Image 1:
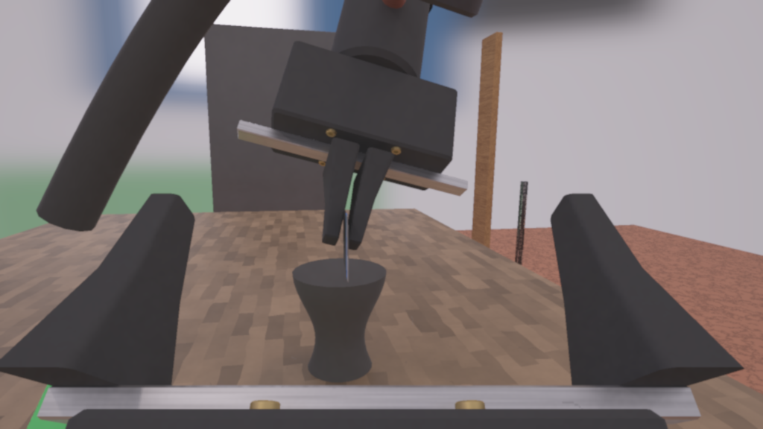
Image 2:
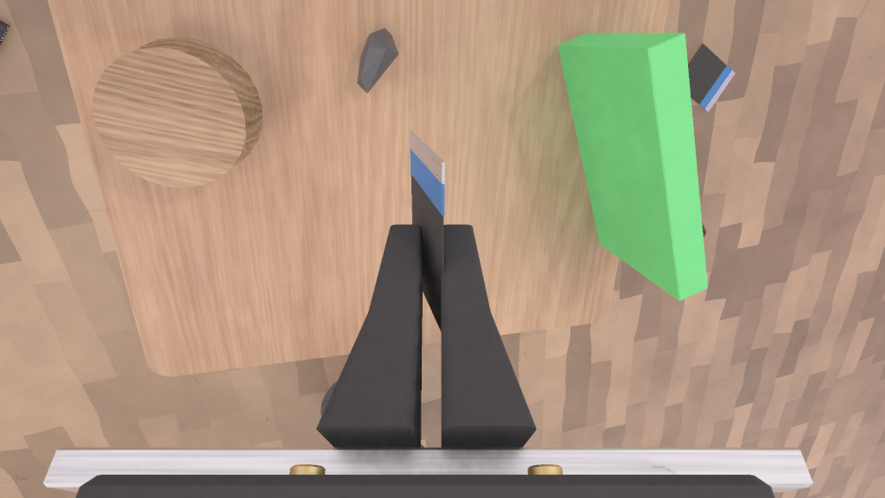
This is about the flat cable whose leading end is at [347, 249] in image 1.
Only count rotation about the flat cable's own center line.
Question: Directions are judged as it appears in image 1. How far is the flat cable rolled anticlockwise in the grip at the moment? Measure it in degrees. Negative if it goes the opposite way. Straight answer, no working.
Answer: +15
